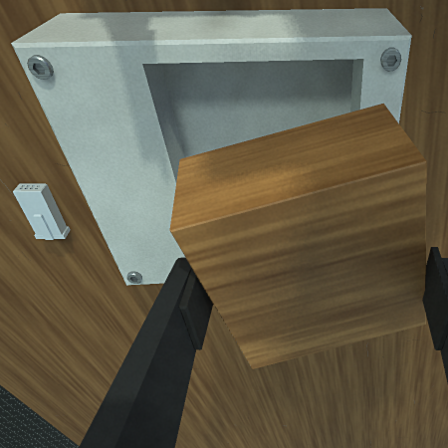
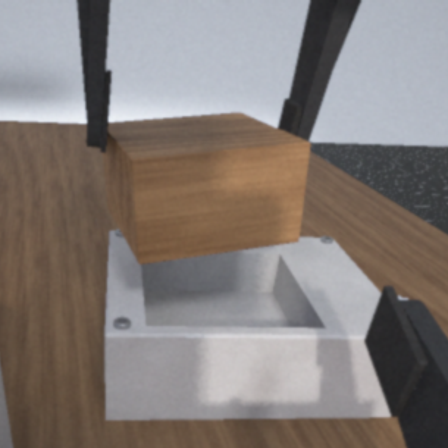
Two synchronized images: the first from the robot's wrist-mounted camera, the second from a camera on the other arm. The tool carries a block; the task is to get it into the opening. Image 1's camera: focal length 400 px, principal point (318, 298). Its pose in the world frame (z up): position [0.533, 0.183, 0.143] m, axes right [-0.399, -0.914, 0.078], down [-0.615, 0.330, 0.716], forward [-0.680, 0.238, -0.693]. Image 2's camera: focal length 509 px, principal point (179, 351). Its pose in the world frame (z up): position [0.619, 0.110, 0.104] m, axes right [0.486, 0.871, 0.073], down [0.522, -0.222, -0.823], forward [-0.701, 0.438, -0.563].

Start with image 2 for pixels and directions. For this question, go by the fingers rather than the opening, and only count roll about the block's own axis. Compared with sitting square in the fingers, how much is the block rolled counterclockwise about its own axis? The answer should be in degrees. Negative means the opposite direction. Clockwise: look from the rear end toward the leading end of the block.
11
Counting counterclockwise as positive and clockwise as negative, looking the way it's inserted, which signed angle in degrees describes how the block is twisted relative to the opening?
11°
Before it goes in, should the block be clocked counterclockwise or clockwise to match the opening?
clockwise
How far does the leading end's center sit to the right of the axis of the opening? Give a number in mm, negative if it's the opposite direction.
-13
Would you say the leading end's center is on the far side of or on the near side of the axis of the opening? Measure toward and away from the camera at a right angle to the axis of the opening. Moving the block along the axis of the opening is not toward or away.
Far side
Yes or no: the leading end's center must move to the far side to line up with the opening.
No
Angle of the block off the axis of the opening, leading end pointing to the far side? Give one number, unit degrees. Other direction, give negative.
1
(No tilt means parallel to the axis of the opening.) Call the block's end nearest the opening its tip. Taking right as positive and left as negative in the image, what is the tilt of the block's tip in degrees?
5°
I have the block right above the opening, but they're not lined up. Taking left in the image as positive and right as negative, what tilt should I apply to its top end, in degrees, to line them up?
-5°
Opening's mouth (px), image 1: (265, 164)
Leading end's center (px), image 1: (304, 215)
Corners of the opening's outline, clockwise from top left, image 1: (142, 63), (363, 58), (350, 234), (192, 241)
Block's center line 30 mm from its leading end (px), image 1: (320, 280)
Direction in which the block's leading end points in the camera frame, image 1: [-0.17, -0.71, 0.68]
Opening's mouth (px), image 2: (222, 284)
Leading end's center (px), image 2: (195, 224)
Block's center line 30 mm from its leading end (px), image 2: (195, 138)
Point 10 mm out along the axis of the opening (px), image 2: (226, 260)
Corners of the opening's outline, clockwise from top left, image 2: (139, 249), (280, 254), (326, 328), (145, 325)
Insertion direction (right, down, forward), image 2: [-0.07, 0.82, 0.56]
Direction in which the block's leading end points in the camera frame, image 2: [0.02, 0.82, 0.57]
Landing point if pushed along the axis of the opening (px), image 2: (190, 275)
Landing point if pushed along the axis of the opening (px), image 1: (300, 181)
